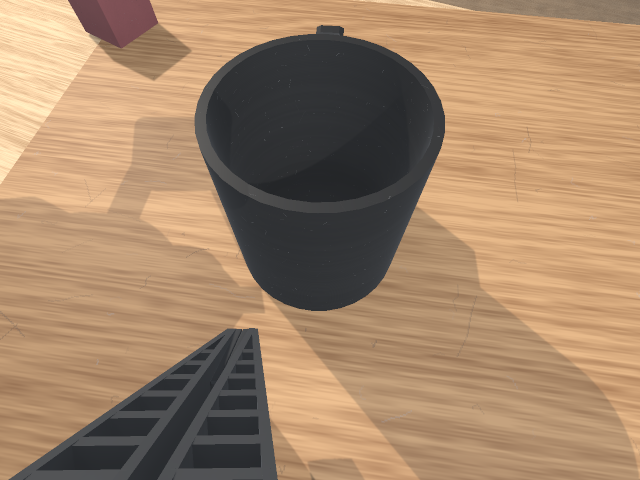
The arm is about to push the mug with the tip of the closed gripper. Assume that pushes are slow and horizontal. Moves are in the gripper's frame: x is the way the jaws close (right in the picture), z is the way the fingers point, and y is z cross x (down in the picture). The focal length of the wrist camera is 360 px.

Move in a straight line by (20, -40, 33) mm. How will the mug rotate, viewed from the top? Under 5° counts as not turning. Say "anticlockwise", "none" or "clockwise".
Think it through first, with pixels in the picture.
The push goes from (243, 342) to (300, 219).
In the picture, it goes mostly up.
The center of mass is at (320, 187).
The push's line passes through the center of mass.
Pushing up, through the center of mass, slides it with almost no turn.
Answer: none
